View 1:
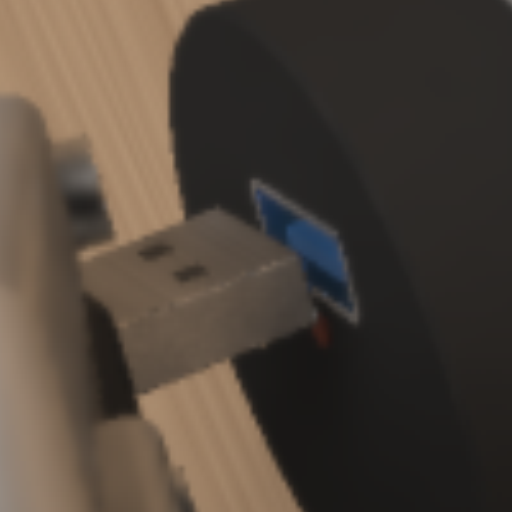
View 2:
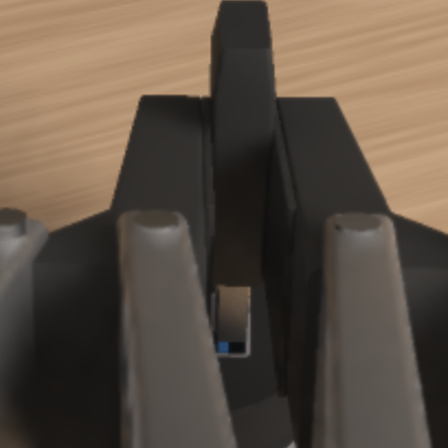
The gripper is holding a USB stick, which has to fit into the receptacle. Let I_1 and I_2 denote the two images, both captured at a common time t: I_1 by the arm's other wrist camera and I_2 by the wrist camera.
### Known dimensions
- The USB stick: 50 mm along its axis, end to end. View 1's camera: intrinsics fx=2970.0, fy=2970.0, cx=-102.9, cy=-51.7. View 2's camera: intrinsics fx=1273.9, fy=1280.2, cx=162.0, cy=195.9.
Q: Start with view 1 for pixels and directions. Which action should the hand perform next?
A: It's lined up and straight, so push it straight in.
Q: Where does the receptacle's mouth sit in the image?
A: x=304, y=248
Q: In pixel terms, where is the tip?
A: x=269, y=262
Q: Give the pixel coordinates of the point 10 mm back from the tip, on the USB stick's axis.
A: x=116, y=323
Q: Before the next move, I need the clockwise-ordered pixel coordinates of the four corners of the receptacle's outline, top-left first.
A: x=254, y=185, x=337, y=240, x=356, y=316, x=273, y=256
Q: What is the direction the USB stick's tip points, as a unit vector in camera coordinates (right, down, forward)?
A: [0.91, -0.33, 0.23]
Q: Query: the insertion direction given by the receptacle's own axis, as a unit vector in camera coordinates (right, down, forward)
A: [0.93, -0.32, 0.20]
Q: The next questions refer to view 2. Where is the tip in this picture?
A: x=230, y=313
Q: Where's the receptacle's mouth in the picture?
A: x=229, y=324
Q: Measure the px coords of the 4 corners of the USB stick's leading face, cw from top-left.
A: x=214, y=284, x=244, y=284, x=247, y=343, x=215, y=342
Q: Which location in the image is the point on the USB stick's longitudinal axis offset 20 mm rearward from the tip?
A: x=235, y=210
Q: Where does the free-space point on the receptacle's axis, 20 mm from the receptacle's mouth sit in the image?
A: x=236, y=220
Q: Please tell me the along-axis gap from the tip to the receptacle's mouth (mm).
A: 2.3
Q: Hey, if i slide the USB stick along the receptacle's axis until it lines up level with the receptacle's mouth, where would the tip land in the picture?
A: x=229, y=324
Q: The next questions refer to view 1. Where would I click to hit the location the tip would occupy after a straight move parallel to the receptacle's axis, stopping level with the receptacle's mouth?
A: x=304, y=249
